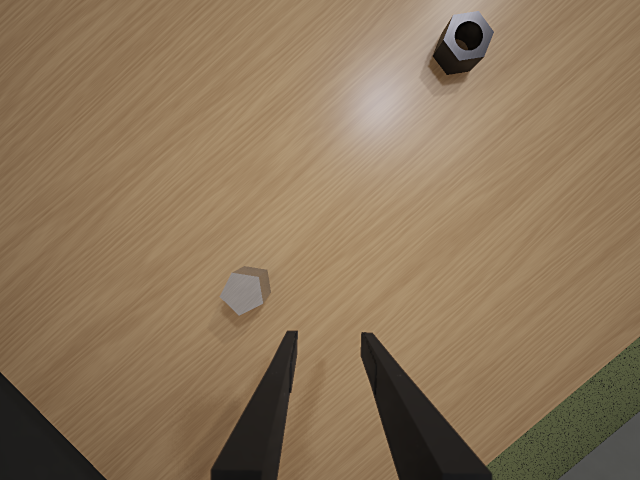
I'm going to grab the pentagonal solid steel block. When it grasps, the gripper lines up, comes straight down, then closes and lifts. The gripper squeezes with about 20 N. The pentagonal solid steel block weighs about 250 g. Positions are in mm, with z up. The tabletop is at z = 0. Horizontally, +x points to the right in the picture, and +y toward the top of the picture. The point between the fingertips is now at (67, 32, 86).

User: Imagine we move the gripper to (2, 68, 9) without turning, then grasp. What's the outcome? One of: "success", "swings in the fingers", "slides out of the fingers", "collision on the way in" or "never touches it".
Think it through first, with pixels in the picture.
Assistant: Open fingertips: (233, 267) and (276, 268)
Their height above the table: 9 mm
Way in: clear.
The fingers overlap it by 27 mm from their tips.
Width at the pads: 26 mm
Once gripped, the pads press on it about 20° from head-on.
Weight: about 250 g
Center of mass: (248, 287), 14 mm horizontally from the middle of where it's gripped
The pads can hold that.
Answer: success

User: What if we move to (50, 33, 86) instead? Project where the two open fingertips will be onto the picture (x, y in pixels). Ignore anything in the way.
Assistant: (270, 340) and (333, 342)

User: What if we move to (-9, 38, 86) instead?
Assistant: (175, 333) and (239, 335)

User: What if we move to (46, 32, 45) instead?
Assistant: (275, 318) and (325, 319)

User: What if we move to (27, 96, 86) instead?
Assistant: (232, 241) and (297, 243)
